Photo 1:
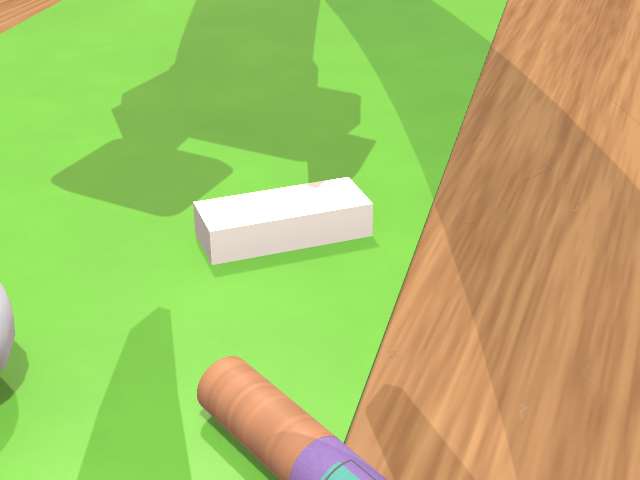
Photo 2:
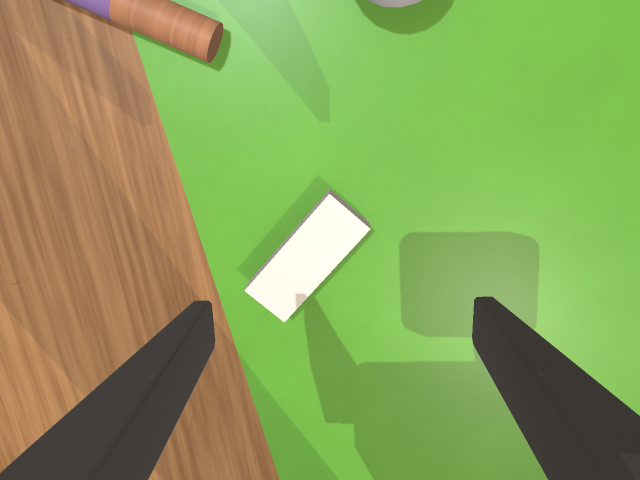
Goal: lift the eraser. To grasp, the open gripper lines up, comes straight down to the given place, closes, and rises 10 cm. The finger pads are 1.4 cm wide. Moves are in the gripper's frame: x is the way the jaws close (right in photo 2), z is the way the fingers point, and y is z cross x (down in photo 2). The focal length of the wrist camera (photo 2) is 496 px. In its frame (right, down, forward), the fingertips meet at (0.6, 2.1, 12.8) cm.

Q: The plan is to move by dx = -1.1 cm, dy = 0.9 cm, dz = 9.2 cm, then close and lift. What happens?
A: It's held firmly, and lifts cleanly.

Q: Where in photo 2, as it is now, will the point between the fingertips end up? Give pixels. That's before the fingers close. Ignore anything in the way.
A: (316, 251)
